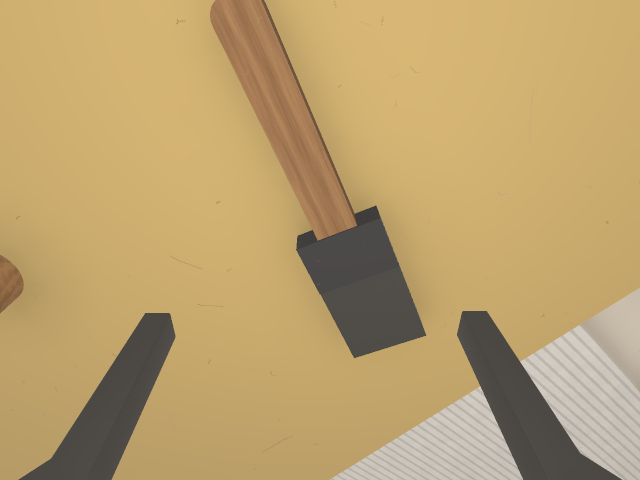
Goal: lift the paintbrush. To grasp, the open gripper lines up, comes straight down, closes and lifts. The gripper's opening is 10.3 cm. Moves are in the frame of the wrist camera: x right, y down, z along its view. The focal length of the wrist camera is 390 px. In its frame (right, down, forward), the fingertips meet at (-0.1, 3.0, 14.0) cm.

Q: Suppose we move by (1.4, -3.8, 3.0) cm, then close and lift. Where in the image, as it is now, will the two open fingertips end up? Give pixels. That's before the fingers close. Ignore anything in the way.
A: (230, 222) and (466, 221)

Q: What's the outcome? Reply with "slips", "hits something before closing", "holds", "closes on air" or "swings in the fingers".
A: holds
